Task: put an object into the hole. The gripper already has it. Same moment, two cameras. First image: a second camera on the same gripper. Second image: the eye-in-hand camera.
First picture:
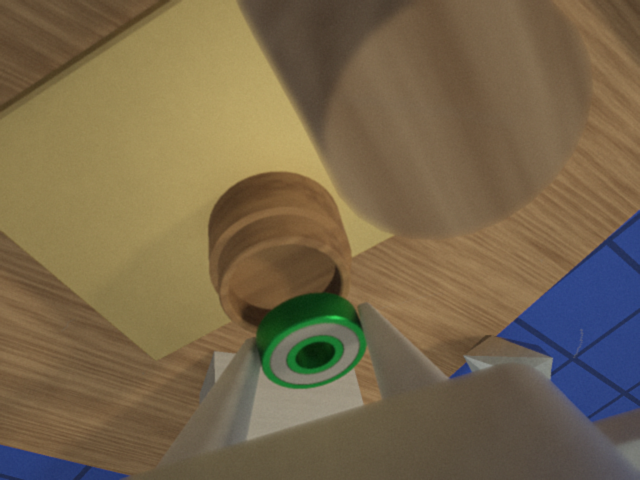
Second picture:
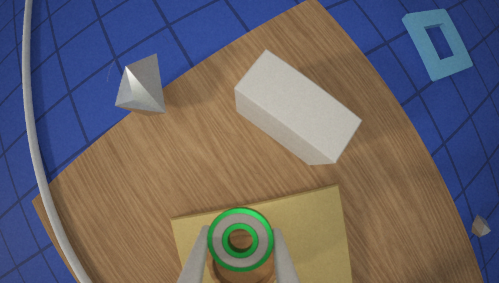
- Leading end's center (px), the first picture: [307, 330]
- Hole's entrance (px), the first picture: [285, 291]
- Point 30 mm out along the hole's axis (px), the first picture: [303, 396]
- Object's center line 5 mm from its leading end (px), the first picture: [312, 346]
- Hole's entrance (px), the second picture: [244, 265]
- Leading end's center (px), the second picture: [241, 237]
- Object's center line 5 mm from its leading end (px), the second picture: [240, 239]
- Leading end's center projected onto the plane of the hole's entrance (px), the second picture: [241, 236]
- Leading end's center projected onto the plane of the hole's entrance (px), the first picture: [306, 325]
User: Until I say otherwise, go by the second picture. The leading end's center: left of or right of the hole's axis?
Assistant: Left
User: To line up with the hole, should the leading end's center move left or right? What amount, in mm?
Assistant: 1.0 mm right
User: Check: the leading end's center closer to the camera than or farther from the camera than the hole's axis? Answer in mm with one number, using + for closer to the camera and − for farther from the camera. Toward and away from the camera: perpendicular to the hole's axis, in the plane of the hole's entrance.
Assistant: 12.7
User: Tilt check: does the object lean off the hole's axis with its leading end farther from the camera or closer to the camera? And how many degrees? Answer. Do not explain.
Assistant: 5 deg farther
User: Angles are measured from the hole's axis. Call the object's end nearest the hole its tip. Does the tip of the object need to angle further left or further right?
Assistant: Further left
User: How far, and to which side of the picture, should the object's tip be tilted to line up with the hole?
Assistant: 4° to the left
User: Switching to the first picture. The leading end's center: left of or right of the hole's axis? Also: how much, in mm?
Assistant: 3.3 mm right
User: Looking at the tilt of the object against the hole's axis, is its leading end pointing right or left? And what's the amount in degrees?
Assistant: 5 deg left
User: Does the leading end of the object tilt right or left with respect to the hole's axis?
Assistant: Left
